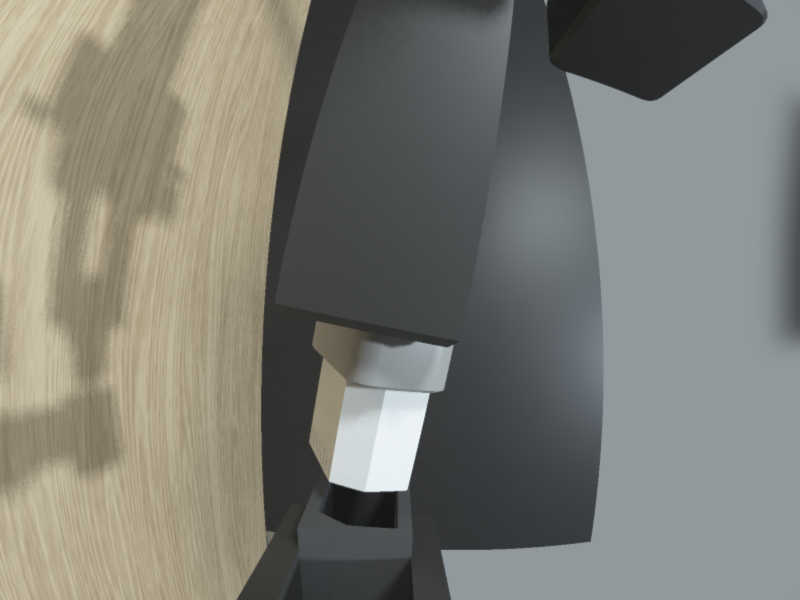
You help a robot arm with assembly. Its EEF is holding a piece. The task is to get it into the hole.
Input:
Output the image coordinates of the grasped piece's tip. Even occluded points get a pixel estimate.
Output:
(351, 462)

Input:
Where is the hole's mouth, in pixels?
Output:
(361, 492)

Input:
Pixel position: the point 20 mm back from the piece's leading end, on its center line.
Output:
(371, 353)

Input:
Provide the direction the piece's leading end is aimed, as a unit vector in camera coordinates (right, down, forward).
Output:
[-0.20, 0.98, 0.01]

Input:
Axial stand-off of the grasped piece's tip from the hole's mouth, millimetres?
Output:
5.1 mm

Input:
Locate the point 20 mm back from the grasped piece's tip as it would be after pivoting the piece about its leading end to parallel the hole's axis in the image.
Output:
(354, 351)

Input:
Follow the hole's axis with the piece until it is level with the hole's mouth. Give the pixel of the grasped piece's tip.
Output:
(350, 487)

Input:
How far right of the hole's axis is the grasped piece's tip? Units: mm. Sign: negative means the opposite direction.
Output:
-2.0

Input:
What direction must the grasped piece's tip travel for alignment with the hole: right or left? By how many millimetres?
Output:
right, 2.0 mm

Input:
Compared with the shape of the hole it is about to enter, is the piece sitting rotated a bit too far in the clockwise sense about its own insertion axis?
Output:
No

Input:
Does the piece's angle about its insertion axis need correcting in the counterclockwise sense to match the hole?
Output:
No.

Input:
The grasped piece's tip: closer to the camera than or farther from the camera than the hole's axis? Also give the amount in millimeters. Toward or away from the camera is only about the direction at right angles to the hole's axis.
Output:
farther, 2.0 mm

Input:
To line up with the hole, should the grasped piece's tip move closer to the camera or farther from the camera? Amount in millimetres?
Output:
closer, 2.0 mm

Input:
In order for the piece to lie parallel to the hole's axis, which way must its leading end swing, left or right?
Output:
right

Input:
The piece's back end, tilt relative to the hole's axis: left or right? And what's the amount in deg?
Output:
right, 8°
